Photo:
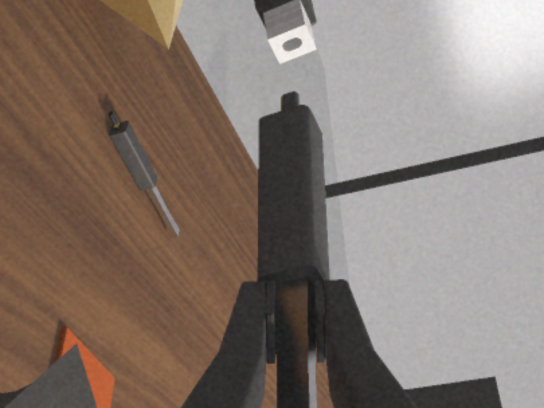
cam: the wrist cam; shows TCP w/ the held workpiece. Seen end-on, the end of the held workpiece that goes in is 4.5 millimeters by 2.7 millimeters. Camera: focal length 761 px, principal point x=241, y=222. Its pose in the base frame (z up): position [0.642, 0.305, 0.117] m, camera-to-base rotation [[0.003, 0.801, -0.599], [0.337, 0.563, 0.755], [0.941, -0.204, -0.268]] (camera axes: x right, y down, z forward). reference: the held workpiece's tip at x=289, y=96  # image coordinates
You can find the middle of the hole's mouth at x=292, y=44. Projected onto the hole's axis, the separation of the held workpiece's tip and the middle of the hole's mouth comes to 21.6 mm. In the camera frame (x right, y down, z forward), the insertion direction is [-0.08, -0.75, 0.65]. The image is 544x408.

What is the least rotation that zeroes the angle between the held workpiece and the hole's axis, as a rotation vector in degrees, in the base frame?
[0, -6, 1]
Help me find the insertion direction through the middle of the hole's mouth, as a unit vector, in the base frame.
[-0.99, 0.04, -0.09]
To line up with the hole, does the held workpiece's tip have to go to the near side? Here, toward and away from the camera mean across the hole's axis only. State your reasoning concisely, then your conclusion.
Tip at x=289, y=96, hole at x=292, y=44
Gap along the axis ≈ 21.6 mm
Pushed straight in, it lands at x=279, y=40
Its miss has a component of 6.8 px to the near side
Scale that way ≈ 3.31 px/mm
Offset = 6.8 / 3.31 = 2.1 mm
So: No
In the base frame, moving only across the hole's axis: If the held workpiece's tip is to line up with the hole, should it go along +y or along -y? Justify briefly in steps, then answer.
Move right ≈ 2.8 mm, along [-0.08, 0.15, 0.99]
Move to the far side ≈ 2.1 mm, along [0.06, 0.99, -0.15]
y: 2.8 × 0.15 + 2.1 × 0.99 = 2.5 mm
So: +y
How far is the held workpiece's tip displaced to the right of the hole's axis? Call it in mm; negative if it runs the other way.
-2.8
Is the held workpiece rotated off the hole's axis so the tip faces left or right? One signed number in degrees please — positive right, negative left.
+6
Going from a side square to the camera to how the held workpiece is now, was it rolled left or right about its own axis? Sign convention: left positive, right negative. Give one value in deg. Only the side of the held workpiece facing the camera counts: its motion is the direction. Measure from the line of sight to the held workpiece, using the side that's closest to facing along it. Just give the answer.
+20
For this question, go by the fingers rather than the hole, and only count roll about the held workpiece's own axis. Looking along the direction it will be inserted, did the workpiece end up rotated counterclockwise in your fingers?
Yes
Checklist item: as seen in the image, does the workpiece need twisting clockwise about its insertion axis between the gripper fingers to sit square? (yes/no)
Yes
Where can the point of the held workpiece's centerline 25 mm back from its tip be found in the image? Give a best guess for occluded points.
x=291, y=176
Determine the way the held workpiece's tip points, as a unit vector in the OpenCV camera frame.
[0.03, -0.77, 0.64]
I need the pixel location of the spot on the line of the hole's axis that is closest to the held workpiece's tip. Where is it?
x=303, y=101
